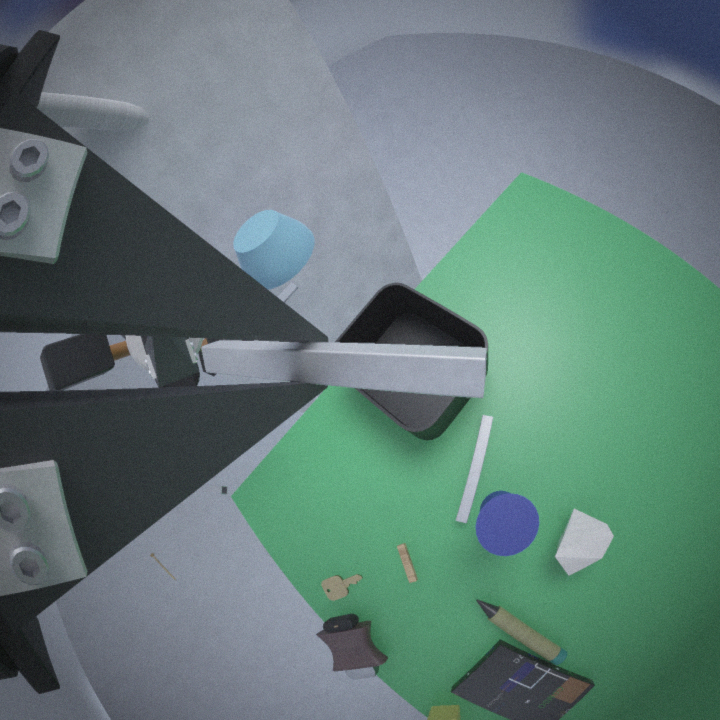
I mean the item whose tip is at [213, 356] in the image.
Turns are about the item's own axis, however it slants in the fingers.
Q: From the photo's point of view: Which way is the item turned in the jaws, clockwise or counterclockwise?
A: Counterclockwise
